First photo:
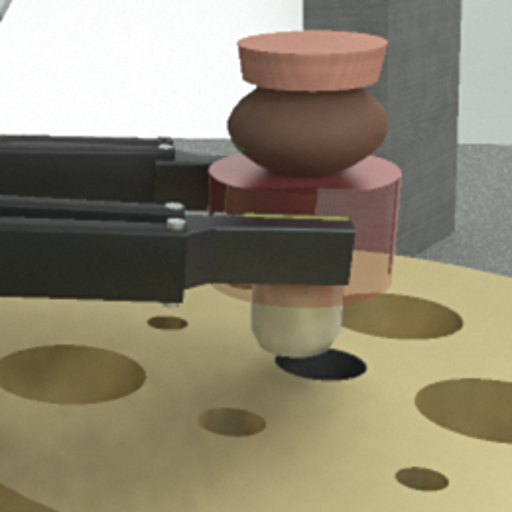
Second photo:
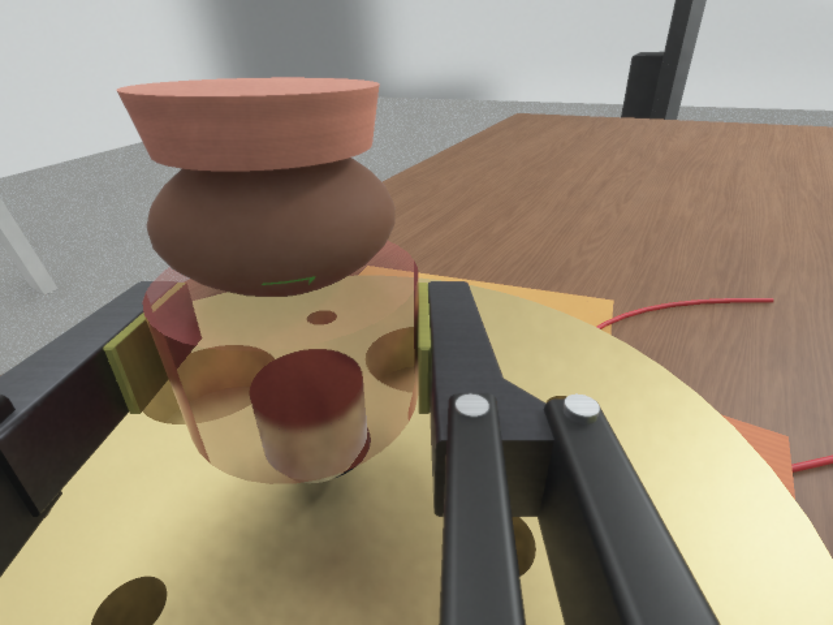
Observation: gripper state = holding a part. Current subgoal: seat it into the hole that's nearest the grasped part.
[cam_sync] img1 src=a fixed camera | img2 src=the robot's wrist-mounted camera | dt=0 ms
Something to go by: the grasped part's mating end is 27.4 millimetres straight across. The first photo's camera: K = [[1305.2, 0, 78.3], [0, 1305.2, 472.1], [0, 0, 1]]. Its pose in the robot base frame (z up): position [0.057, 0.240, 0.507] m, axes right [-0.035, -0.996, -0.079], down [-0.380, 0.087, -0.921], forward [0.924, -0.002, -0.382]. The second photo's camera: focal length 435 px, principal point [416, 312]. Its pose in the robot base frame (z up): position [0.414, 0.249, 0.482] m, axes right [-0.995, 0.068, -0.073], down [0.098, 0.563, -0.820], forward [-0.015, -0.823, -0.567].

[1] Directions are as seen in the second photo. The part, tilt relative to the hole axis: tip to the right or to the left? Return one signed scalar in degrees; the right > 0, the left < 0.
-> +1
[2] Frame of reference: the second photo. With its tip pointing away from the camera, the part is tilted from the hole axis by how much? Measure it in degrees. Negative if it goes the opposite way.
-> +3
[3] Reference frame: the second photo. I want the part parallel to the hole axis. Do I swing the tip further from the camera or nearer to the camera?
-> nearer
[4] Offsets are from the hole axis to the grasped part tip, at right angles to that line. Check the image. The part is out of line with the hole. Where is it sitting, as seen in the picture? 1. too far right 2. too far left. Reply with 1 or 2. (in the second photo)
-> 2
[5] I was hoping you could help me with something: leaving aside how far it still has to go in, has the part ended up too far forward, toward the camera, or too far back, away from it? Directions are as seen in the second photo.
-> forward
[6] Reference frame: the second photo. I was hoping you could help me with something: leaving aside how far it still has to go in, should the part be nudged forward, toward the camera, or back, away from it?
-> back
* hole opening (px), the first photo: [320, 363]
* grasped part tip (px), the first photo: [294, 344]
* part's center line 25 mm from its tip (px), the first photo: [298, 266]
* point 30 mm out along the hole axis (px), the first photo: [331, 270]
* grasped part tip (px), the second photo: [318, 449]
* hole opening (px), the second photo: [323, 443]
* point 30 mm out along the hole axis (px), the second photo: [312, 361]
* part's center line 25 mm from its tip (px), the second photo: [307, 379]
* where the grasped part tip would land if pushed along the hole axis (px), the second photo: [321, 466]
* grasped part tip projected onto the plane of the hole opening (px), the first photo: [292, 363]
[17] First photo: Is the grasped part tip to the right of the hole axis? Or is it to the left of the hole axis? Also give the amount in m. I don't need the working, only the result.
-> 0.0086 m left
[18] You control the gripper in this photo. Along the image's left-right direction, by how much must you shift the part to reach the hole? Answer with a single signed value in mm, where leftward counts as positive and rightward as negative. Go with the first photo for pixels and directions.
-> -8.6 mm
